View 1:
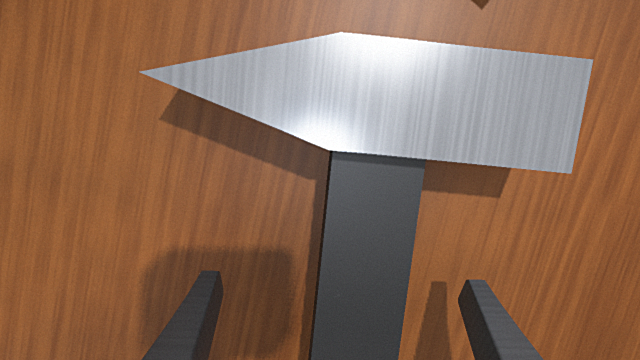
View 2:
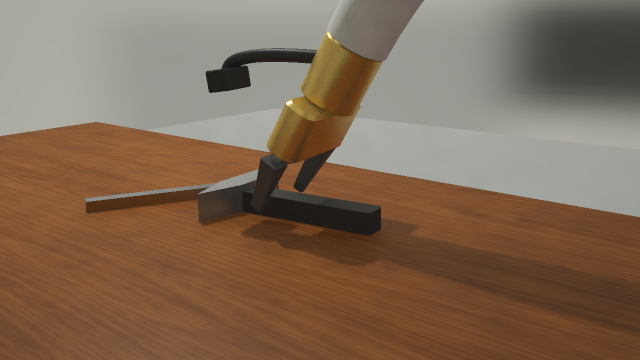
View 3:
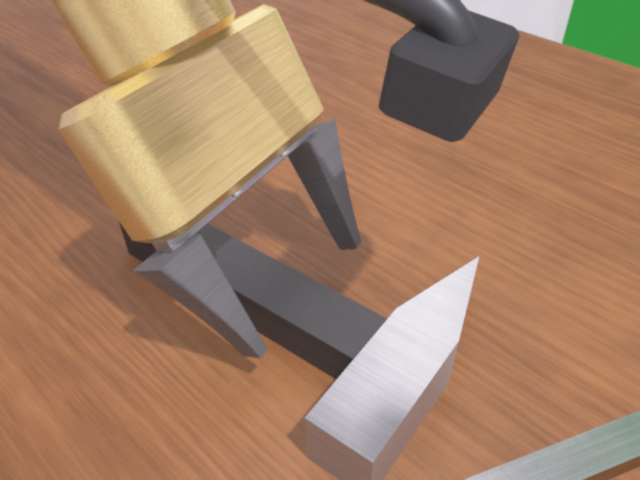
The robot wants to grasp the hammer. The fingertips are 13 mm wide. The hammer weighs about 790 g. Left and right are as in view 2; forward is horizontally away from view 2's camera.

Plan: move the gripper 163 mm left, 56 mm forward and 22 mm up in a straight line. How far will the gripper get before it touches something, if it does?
About 39 mm
